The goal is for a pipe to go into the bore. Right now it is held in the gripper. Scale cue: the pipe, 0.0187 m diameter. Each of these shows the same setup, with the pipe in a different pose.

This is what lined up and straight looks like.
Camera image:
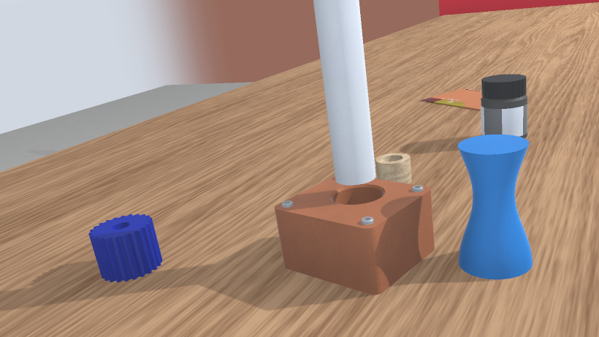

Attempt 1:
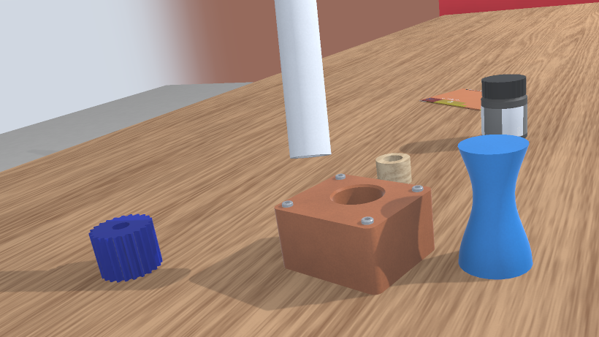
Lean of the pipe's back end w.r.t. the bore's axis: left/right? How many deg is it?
2 degrees right
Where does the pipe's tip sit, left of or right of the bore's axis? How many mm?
19.1 mm left
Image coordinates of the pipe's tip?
(310, 156)
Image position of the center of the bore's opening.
(357, 194)
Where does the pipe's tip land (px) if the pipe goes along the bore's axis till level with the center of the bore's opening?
(316, 199)
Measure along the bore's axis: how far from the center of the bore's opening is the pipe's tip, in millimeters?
20.8 mm

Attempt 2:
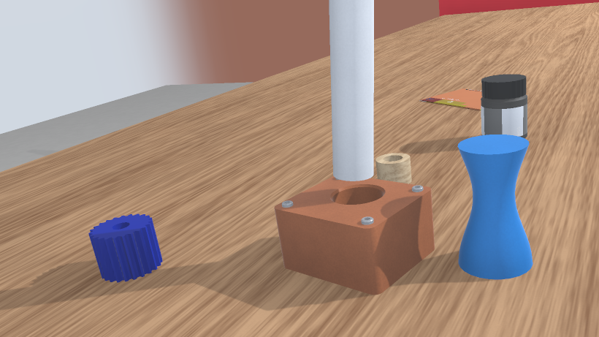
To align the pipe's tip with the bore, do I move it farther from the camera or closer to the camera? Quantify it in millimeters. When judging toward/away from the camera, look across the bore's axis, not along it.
2.1 mm closer
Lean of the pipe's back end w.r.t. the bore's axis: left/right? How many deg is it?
5 degrees right
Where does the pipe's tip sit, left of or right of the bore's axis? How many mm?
0.9 mm left
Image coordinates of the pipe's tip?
(353, 174)
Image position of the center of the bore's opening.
(357, 194)
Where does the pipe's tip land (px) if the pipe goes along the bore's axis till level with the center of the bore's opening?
(355, 192)
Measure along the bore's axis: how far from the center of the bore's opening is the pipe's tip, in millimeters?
9.1 mm

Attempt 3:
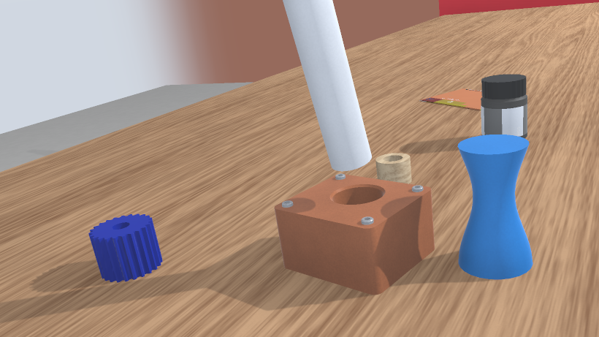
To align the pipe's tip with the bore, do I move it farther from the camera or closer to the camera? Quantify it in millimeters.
4.0 mm farther
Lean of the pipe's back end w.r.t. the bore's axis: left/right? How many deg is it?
8 degrees left
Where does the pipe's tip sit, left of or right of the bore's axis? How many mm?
1.1 mm left
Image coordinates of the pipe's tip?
(351, 160)
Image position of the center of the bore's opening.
(357, 194)
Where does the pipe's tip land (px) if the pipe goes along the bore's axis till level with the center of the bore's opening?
(355, 197)
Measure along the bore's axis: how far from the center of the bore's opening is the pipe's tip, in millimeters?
17.5 mm

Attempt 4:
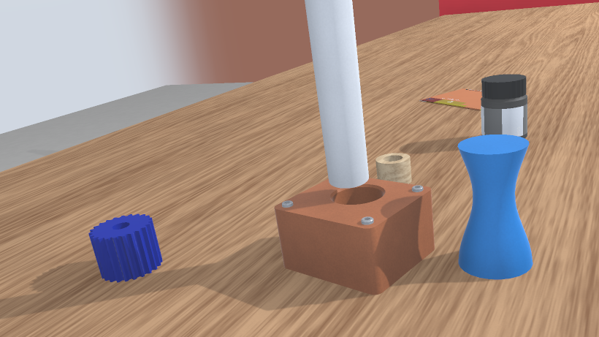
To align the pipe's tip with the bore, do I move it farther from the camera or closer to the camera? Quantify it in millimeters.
2.0 mm closer
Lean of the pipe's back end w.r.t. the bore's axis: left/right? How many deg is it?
0 degrees
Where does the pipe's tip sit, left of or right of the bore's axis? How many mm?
3.2 mm left
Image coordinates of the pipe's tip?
(348, 178)
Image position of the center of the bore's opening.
(357, 194)
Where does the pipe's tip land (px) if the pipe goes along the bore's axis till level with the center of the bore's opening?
(350, 193)
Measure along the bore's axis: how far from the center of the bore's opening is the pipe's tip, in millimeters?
7.2 mm

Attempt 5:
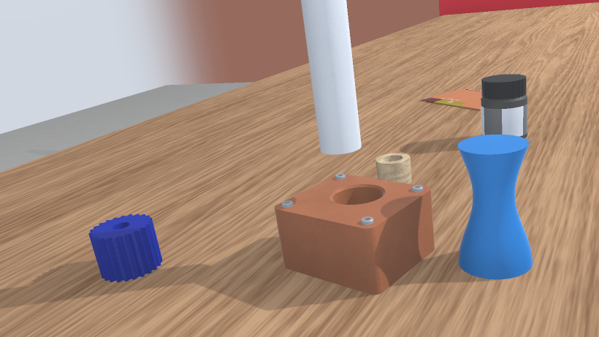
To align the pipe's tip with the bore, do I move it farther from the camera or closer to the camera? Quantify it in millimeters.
1.7 mm closer
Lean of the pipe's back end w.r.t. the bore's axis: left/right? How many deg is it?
0 degrees
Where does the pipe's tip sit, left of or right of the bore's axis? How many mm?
5.2 mm left
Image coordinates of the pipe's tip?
(340, 148)
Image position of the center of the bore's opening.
(357, 194)
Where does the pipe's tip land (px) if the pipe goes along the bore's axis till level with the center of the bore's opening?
(346, 194)
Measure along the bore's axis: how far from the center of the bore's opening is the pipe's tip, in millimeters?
22.2 mm

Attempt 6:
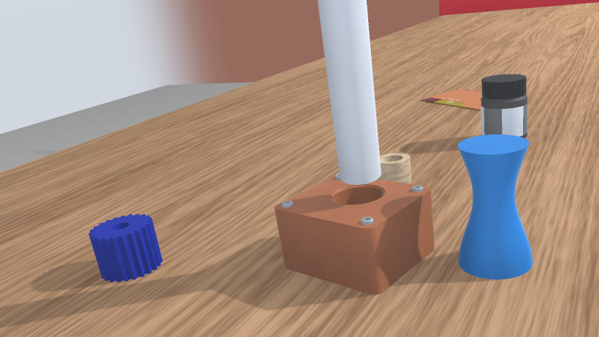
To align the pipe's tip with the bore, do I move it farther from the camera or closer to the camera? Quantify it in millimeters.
4.6 mm farther
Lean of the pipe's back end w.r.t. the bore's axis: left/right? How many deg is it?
0 degrees
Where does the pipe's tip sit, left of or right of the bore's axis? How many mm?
2.3 mm right
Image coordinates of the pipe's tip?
(360, 174)
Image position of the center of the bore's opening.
(357, 194)
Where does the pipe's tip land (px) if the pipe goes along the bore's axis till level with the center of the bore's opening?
(362, 197)
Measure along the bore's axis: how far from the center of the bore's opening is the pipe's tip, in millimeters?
10.8 mm

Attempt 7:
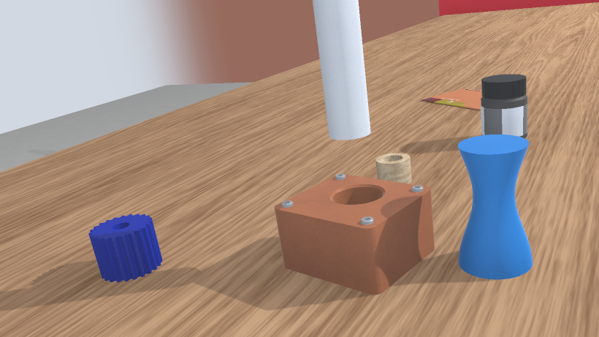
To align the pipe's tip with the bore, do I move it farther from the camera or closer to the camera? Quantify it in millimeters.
0.0 mm
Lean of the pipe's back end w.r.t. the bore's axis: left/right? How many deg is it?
0 degrees
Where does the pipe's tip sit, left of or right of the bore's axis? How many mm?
0.4 mm left
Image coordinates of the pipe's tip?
(349, 134)
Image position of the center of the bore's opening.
(357, 194)
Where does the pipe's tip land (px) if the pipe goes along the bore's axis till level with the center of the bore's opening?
(356, 194)
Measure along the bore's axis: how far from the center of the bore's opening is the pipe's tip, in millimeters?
28.8 mm
